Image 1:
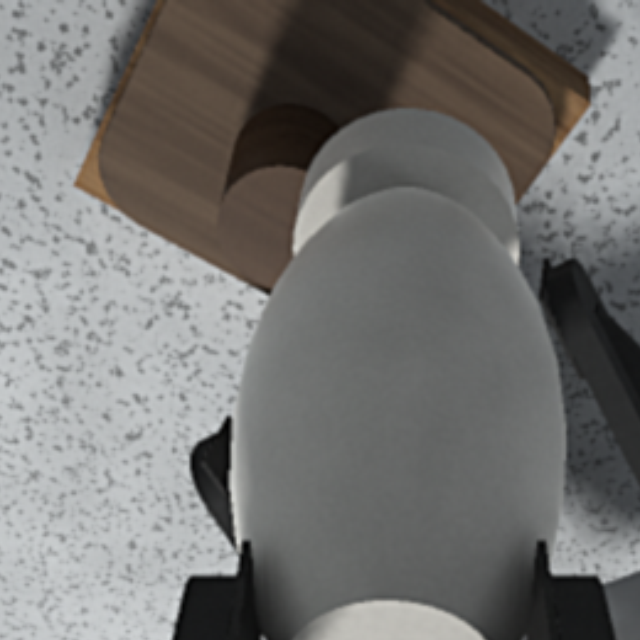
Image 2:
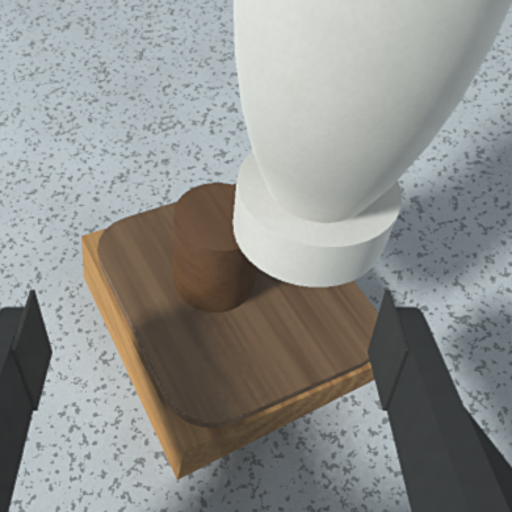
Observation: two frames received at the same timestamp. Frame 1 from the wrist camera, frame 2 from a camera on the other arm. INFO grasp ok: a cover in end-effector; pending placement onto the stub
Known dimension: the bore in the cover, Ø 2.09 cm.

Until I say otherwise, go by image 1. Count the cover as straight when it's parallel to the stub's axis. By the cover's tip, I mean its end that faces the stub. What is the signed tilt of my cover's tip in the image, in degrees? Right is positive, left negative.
2°
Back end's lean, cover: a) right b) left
b
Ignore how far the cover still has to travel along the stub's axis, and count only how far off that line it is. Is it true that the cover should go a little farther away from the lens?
Yes
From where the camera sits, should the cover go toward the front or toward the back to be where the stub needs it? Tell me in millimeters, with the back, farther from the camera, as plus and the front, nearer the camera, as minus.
+5.7 mm
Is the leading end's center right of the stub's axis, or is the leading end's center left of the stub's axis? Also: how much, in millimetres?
Right, 17.4 mm
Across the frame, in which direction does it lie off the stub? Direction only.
right
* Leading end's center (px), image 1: (407, 215)
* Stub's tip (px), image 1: (283, 231)
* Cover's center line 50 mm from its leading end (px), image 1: (399, 429)
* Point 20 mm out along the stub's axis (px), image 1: (273, 303)
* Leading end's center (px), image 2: (308, 228)
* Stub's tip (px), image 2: (220, 215)
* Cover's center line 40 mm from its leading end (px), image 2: (356, 32)
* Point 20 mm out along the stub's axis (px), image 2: (227, 136)
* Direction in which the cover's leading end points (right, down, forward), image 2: [-0.03, 0.57, 0.82]
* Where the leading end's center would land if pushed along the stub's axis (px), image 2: (305, 239)
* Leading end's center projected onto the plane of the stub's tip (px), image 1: (407, 204)
